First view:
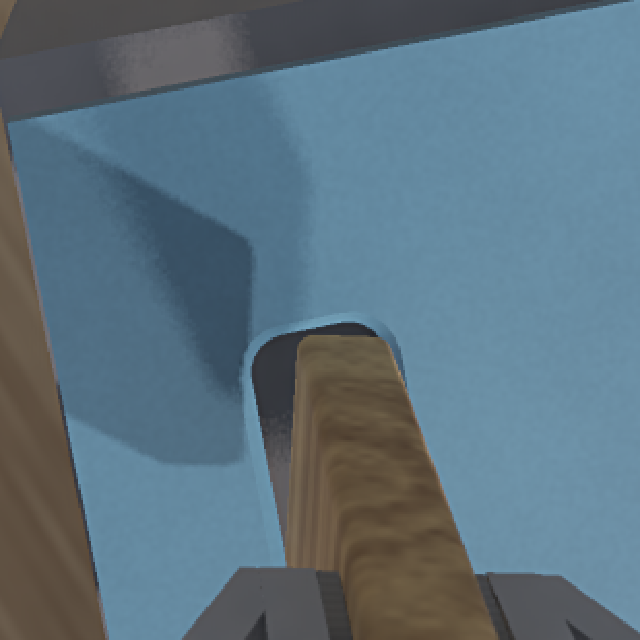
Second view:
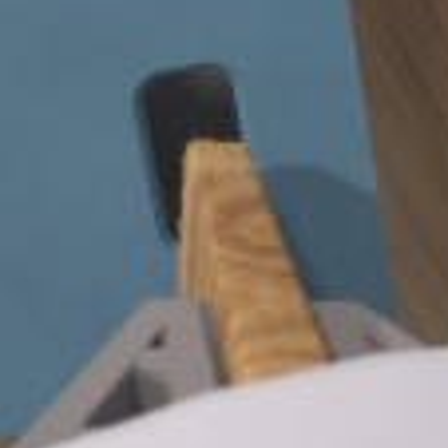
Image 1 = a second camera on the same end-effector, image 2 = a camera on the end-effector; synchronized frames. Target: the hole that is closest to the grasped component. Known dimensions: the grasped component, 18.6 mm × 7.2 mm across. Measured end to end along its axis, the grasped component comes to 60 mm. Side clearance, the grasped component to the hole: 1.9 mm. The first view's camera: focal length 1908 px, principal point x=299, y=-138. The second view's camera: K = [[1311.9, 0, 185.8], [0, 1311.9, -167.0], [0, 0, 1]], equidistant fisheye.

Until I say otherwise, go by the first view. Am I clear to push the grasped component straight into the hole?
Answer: Not yet. Turn the grasped component 14° anticlockwise, as seen from its rear end. Move the grasped component 4 mm further from the camera. Then guide it straight in.
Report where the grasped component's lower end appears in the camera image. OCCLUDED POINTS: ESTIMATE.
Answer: x=337, y=451
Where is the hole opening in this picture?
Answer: x=337, y=465
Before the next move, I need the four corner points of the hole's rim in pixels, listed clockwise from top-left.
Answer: x=245, y=347, x=380, y=319, x=428, y=582, x=295, y=611
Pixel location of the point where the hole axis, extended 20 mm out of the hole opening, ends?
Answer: x=368, y=575
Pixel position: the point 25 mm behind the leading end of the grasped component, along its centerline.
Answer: x=373, y=601
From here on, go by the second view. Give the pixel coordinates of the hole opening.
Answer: x=201, y=164
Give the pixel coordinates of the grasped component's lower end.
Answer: x=212, y=216
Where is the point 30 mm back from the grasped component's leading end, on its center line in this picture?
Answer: x=241, y=328
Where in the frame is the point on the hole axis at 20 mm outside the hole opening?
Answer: x=214, y=225
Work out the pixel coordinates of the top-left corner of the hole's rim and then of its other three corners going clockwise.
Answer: x=138, y=84, x=230, y=67, x=261, y=239, x=172, y=256
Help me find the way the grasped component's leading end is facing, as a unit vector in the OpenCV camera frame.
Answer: [-0.07, -0.07, 0.99]
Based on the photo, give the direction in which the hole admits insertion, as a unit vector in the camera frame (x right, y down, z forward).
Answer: [-0.06, -0.08, 1.00]
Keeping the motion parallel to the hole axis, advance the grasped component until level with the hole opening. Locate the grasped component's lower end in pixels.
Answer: x=207, y=195
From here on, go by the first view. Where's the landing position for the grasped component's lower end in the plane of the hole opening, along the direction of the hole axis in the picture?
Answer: x=327, y=418
